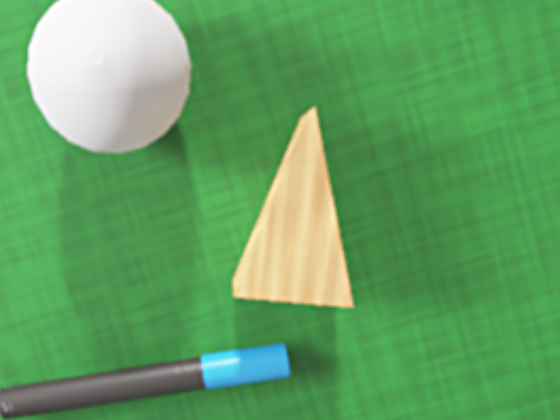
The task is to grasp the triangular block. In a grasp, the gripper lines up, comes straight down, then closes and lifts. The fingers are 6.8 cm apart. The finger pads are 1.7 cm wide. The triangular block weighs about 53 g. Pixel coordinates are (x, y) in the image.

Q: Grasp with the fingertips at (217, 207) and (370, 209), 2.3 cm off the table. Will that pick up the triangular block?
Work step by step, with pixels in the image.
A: Way in: clear.
The fingers overlap it by 2.2 cm from their tips.
Width at the pads: 3.0 cm
Once gripped, the pads press on it about 15° from head-on.
Weight: about 53 g
Center of mass: (294, 234), 1.1 cm horizontally from the middle of where it's gripped
The pads can hold that.
Answer: Yes.
